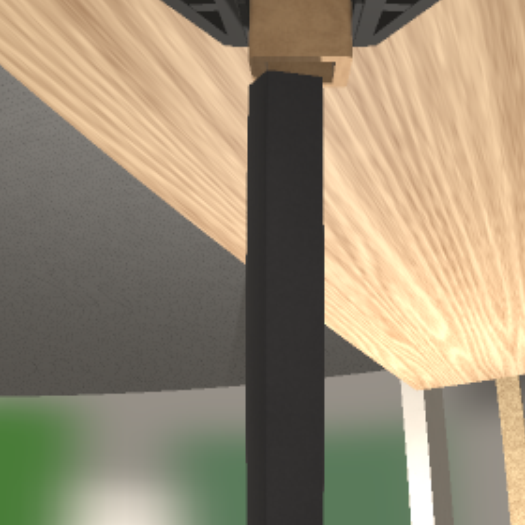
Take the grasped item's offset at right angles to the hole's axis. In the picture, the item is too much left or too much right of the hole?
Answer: Too much left
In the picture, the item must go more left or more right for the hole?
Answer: More right
